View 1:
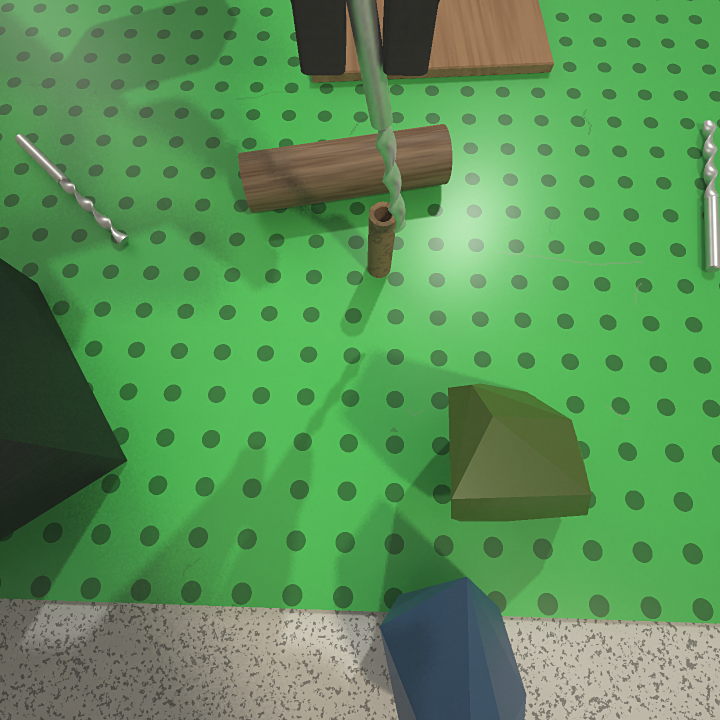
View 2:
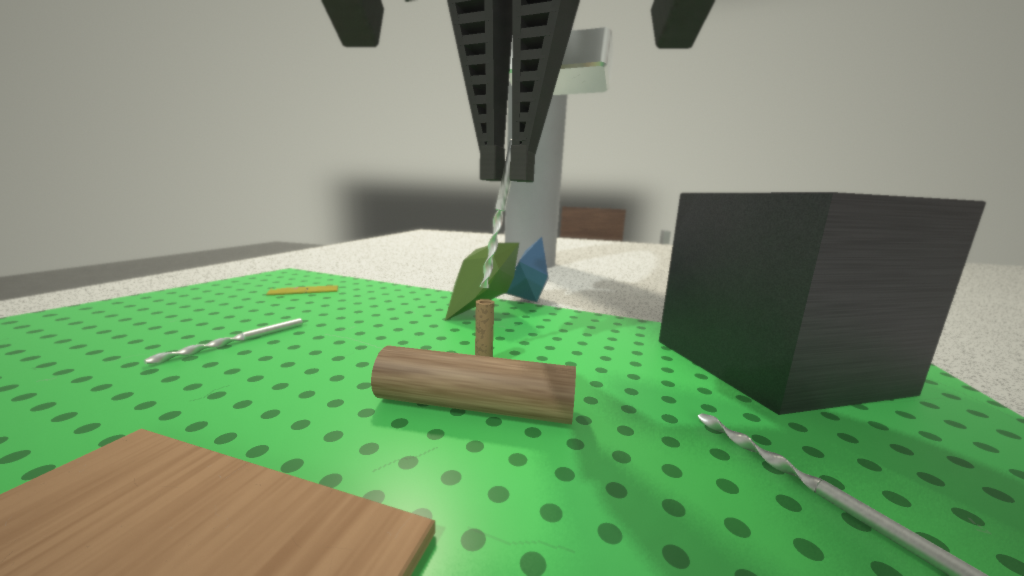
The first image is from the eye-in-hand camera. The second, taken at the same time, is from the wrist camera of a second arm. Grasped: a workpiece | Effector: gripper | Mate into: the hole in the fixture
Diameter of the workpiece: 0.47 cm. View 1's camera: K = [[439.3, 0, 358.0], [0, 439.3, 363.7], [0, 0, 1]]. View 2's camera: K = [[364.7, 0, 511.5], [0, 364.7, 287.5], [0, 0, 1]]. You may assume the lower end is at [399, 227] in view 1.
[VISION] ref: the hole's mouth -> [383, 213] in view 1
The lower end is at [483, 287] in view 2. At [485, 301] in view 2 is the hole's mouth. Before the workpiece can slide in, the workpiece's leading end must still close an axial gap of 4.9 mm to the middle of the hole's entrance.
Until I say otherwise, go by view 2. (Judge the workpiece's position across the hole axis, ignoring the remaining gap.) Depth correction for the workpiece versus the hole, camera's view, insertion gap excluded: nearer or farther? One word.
nearer
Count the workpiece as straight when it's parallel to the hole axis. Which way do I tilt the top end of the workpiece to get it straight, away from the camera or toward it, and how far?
Away from the camera, 2.9 degrees
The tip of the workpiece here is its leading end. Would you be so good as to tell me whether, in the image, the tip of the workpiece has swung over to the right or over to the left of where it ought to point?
It has swung 10.1° over to the left.
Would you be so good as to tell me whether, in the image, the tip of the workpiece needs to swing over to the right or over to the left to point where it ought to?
It needs to swing 10.1° over to the right.
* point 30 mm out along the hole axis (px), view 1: [389, 137]
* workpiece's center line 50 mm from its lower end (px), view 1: [374, 76]
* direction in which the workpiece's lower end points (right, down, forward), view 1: [0.19, 0.27, 0.95]
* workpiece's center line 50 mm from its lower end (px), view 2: [504, 187]
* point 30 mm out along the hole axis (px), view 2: [486, 239]
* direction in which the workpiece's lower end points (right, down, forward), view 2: [-0.22, 0.94, 0.27]
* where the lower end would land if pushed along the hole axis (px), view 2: [483, 296]
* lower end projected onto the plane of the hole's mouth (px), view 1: [398, 237]
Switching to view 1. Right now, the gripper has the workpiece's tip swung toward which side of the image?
Right
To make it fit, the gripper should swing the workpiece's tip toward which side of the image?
Left
